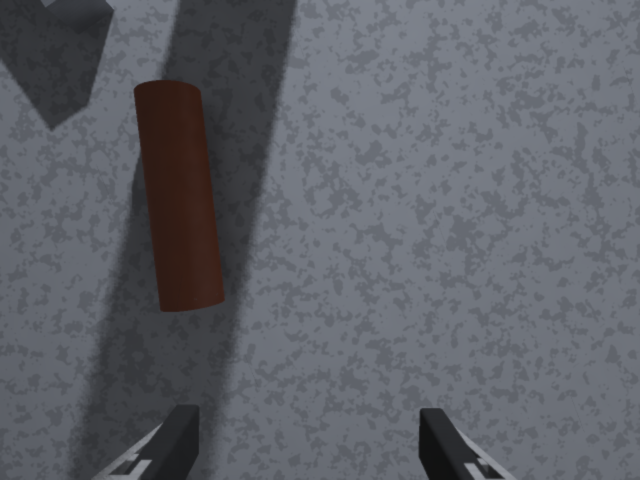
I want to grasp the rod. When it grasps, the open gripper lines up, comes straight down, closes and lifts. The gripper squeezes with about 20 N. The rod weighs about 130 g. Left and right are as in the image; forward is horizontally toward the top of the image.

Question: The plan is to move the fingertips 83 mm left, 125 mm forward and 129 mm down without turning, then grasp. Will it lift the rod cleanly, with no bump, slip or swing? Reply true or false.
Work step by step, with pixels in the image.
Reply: Open fingertips: (125, 109) and (223, 112)
Their height above the table: 19 mm
Way in: clear.
The fingers overlap it by 19 mm from their tips.
Width at the pads: 38 mm
Once gripped, the pads press on it about 5° from head-on.
Weight: about 130 g
Center of mass: (180, 199), 54 mm horizontally from the middle of where it's gripped
The pads can hold that.
Answer: true
